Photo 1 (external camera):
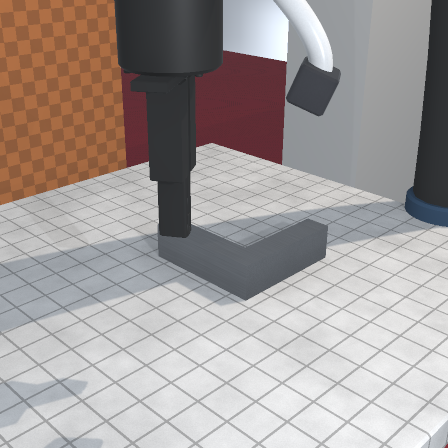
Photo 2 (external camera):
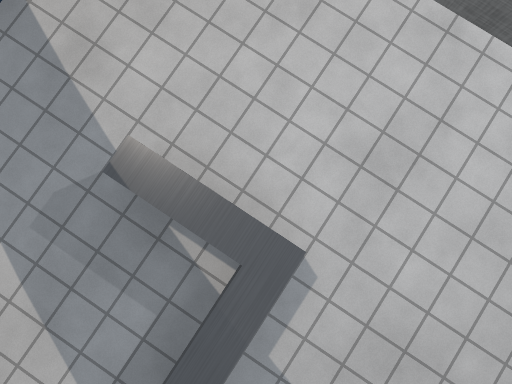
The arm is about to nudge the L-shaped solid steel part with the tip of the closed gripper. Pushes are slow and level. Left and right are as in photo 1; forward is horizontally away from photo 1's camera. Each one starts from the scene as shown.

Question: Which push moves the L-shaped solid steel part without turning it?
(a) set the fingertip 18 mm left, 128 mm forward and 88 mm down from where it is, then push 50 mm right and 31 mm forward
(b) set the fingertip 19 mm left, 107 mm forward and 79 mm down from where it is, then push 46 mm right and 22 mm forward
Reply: (b)

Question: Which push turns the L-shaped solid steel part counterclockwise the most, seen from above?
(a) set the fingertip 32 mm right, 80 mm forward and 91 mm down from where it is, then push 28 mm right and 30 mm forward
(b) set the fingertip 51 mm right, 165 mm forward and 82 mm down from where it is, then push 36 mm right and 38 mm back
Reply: (a)

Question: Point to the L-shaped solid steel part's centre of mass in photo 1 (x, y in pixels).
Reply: [243, 254]

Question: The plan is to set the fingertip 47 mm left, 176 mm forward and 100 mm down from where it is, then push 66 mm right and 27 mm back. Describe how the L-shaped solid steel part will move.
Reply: It slides along with almost no turn.

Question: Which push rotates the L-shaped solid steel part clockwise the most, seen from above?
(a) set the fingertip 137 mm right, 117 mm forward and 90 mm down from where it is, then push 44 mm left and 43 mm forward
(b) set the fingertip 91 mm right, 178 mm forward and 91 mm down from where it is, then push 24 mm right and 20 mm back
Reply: (b)

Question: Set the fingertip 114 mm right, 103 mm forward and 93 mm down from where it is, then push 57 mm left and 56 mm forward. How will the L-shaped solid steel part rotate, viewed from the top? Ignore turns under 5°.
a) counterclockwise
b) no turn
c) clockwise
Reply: a

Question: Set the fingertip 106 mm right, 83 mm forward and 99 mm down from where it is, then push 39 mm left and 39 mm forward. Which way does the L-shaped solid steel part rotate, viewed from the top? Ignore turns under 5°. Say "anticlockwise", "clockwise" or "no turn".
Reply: no turn

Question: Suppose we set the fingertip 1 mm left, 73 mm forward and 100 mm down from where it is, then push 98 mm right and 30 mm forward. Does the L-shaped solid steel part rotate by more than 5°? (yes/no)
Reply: yes

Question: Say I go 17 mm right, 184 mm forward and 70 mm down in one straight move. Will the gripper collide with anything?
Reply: No

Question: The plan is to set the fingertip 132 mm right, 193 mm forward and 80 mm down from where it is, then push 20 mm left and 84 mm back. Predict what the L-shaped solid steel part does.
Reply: It slides, and turns clockwise by about 35° (seen from above).

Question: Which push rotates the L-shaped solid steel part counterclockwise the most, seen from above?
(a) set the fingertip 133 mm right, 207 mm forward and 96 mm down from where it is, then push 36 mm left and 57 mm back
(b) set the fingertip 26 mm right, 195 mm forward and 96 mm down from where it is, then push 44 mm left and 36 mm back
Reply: (b)

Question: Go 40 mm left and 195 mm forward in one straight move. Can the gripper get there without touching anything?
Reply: Yes
